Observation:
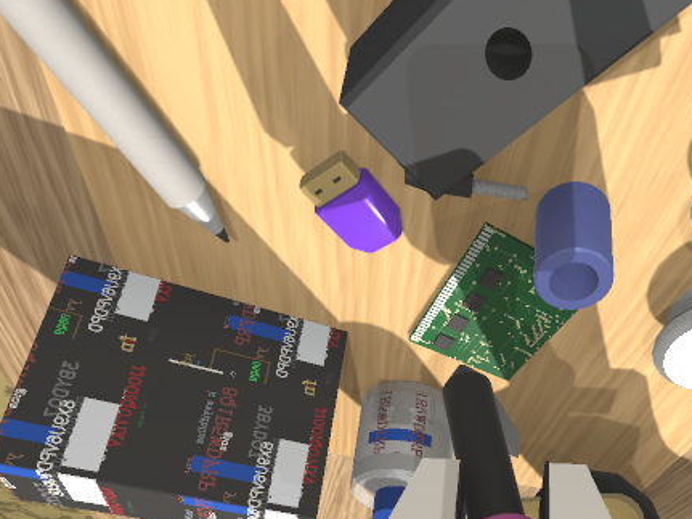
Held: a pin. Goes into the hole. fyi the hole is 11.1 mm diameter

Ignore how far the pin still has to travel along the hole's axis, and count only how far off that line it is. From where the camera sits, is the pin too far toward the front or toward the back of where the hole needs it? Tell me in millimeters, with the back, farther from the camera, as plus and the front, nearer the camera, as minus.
+16.6 mm

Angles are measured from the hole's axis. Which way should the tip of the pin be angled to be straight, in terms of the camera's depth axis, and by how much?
Toward the camera, 7.0°

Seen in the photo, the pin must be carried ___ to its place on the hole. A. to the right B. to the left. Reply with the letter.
A

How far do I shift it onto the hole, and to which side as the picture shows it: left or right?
5.9 mm to the right

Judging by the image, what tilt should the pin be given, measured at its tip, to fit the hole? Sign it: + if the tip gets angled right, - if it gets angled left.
13.0°

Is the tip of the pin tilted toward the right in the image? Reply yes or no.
no
